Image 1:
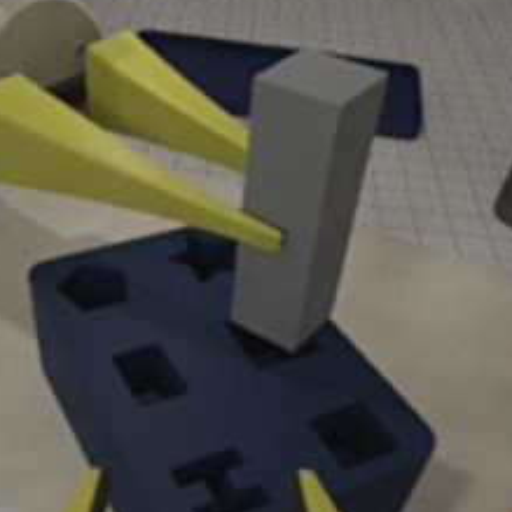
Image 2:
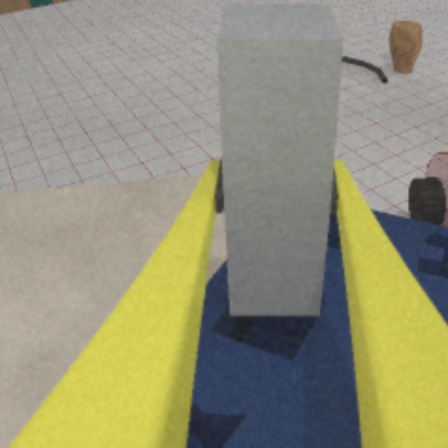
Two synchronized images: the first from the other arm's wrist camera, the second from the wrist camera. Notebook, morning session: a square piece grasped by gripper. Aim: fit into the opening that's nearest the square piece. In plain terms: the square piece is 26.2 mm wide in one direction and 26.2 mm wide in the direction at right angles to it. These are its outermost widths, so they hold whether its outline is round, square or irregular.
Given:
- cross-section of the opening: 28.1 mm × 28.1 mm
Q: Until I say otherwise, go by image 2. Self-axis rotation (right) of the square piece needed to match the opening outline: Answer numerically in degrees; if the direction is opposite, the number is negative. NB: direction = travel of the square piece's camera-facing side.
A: -26

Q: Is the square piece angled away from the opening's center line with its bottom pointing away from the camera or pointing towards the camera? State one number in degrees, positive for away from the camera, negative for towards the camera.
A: +2

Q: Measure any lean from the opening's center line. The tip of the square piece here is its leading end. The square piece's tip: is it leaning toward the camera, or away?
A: away

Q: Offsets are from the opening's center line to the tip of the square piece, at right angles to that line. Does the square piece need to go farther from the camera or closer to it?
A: Closer to the camera, by 2.9 mm.

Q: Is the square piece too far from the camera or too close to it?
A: Too far from the camera, by 2.9 mm.
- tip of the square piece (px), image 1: [281, 316]
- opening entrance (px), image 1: [272, 335]
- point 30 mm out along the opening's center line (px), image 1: [285, 270]
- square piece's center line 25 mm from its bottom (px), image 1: [291, 258]
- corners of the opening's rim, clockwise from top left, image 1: [221, 322], [284, 303], [324, 349], [259, 370]
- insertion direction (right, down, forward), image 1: [-0.05, 0.66, 0.75]
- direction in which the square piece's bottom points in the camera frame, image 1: [-0.03, 0.67, 0.75]
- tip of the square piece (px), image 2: [274, 283]
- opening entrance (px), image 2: [269, 316]
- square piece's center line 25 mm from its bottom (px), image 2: [275, 222]
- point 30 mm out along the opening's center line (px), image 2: [269, 245]
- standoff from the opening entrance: 11.8 mm
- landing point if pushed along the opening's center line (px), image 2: [274, 309]
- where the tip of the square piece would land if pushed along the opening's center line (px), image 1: [277, 341]
